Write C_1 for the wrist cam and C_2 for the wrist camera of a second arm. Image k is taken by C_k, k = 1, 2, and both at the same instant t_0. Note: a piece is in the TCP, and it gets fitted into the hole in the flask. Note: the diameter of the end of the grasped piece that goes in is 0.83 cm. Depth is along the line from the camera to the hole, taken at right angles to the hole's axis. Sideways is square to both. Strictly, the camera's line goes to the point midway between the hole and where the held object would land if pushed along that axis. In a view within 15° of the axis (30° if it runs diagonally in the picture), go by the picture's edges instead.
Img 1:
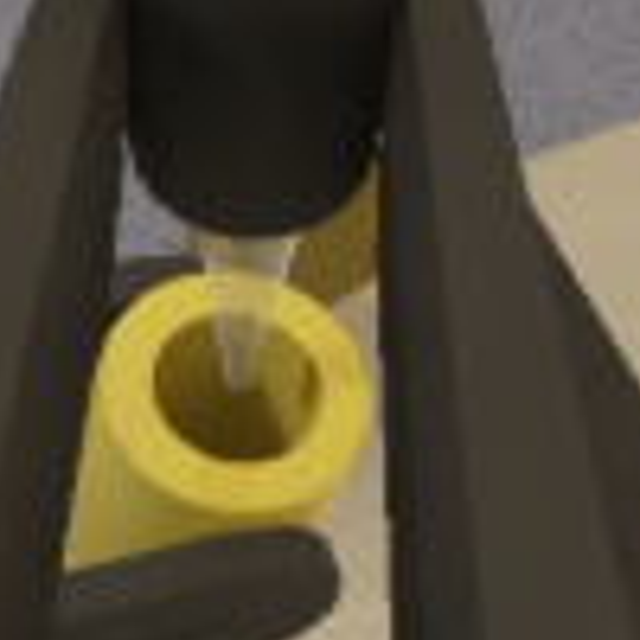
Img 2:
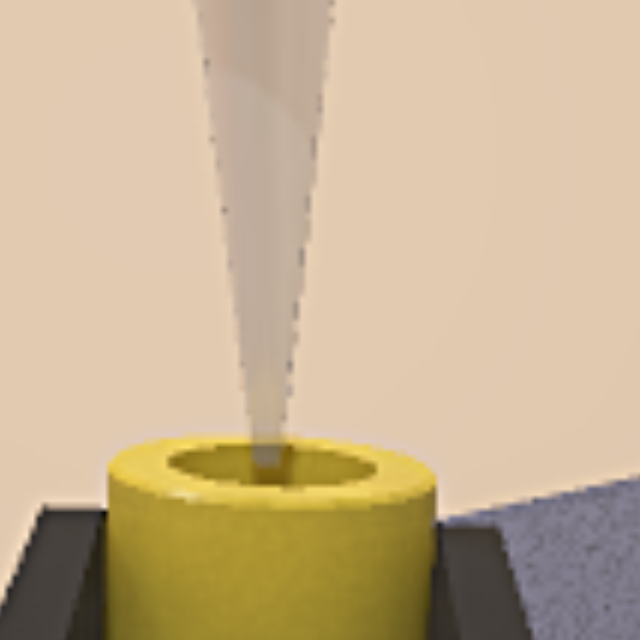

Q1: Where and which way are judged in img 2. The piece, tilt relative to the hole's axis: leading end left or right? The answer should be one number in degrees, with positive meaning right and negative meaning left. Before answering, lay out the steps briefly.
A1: Leading end at (266, 460)
20 mm back along its center line: (265, 121)
If it were straight, that would be at (281, 115)
The difference has a component of 15.8 px left
At about 17.94 px/mm, that's 15.8 / 17.94 = 0.9 mm
Its tail end leans asin(0.9 / 20) = 3° that way, so its leading end points right
=> 3
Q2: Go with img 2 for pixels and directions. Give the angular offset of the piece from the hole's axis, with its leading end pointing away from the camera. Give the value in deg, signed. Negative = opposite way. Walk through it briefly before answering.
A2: If it were straight, the piece would be seen about 78° from end-on
It's seen about 70° from end-on
Its tail end leans 78 - 70 = 8° closer to the camera, so its leading end points farther from the camera
=> 8
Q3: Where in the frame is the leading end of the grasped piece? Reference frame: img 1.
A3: (238, 380)
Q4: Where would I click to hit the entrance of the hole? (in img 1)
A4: (237, 387)
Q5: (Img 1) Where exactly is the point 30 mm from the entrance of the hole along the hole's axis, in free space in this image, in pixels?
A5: (333, 153)
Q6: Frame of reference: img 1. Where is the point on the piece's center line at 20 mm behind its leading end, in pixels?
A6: (247, 232)
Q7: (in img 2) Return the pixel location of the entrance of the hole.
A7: (273, 465)
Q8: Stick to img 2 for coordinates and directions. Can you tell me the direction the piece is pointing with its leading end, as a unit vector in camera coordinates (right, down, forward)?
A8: [0.02, 0.98, 0.22]
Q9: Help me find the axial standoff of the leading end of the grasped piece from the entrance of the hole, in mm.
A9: 0.2
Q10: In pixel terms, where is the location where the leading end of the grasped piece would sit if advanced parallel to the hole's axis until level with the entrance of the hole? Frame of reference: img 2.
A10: (266, 464)
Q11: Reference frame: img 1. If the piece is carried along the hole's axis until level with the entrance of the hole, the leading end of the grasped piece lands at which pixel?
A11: (237, 382)
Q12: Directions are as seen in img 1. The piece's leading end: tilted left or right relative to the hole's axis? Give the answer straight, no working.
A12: Right
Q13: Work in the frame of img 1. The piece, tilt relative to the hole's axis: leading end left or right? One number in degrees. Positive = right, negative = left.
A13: 9
